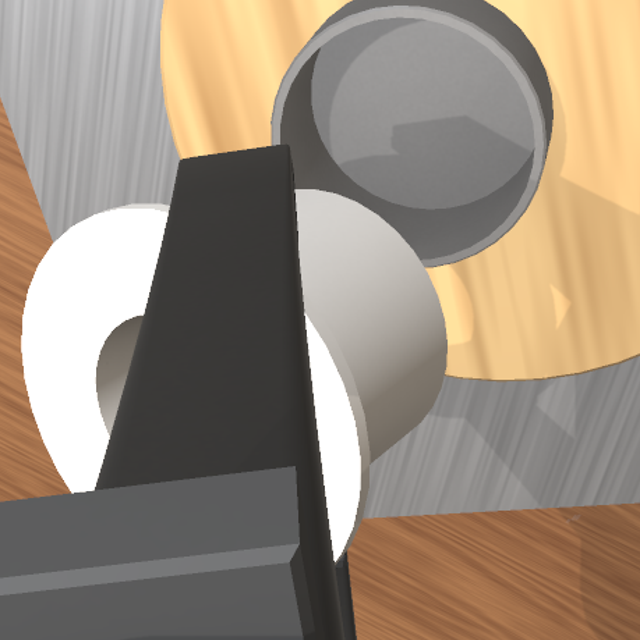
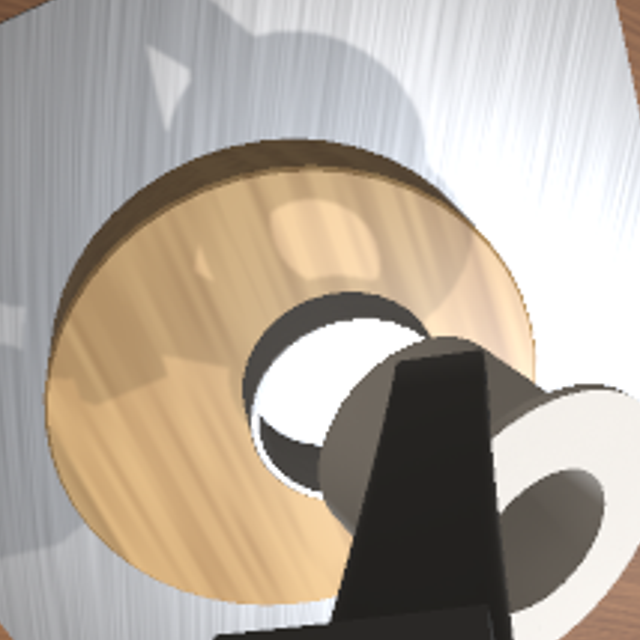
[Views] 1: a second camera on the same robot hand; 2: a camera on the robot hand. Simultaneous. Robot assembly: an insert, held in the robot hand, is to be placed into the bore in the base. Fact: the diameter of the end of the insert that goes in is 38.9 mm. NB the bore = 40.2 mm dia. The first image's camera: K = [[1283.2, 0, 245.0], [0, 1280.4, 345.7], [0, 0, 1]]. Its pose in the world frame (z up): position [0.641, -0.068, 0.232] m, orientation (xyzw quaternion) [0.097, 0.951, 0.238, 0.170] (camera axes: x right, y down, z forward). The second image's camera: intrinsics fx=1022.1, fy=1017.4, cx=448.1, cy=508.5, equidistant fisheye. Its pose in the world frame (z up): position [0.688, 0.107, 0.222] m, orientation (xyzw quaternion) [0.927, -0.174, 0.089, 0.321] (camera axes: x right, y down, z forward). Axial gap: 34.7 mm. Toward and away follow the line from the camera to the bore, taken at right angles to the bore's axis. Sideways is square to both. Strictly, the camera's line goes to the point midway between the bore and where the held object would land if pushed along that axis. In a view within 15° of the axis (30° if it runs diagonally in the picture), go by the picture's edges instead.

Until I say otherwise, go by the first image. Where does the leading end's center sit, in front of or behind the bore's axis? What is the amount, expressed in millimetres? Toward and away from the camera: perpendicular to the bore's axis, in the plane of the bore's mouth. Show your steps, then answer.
The first image: leading end at [324, 322], bore at [404, 144]
The second image: leading end at [416, 439], bore at [354, 414]
Let g be the gap along the axis, d the offset away from the first image's camera, and s the offset to the right in the first image
s ≈ 0.9 mm
In the first image it looks 27.0 mm out along the axis: 0.39 g + 0.92 d - 0.01 s = 27.0
In the second image it looks 8.0 mm out along the axis: 0.53 g - 0.68 d - 0.51 s = 8.0
Solving: g = 34.7 mm, d = 14.6 mm
Answer: 14.6 mm behind
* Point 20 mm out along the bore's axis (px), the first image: [379, 194]
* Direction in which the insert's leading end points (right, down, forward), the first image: [0.59, -0.36, 0.73]
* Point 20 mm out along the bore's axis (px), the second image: [376, 465]
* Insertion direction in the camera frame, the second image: [-0.28, -0.56, 0.78]
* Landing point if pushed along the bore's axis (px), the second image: [372, 351]
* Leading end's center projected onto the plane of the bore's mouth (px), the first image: [372, 222]
